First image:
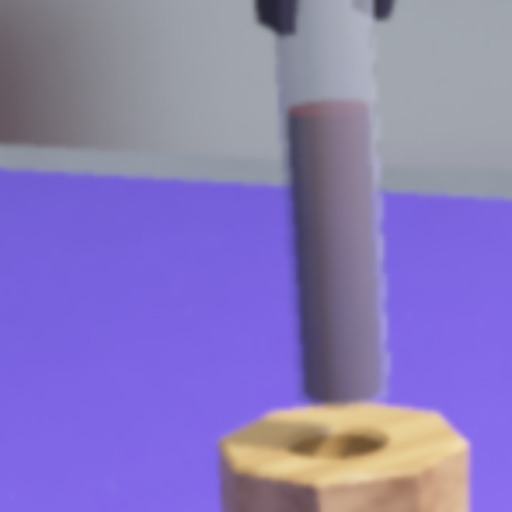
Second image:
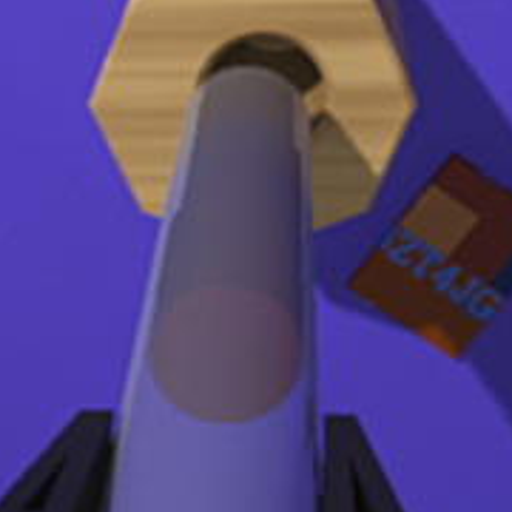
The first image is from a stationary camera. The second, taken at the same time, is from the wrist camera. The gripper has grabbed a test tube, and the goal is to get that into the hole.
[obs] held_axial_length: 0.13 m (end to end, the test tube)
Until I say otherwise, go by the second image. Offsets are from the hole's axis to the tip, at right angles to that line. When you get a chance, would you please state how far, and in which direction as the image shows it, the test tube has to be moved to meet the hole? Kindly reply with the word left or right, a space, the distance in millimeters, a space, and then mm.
right 2.7 mm
